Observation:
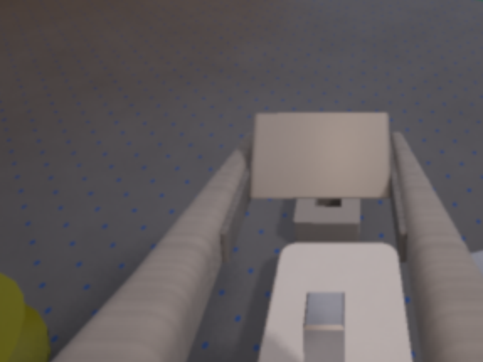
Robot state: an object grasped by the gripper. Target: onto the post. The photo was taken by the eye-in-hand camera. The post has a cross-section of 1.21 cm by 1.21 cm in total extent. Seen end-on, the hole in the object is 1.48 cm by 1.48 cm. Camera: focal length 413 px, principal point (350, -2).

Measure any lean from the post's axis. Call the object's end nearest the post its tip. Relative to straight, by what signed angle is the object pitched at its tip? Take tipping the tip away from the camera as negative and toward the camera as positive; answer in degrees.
+33°
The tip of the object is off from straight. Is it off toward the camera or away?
toward
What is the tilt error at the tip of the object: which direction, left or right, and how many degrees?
Left, 2°
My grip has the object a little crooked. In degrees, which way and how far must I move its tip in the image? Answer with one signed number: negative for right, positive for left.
-2°
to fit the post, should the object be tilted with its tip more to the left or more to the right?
right
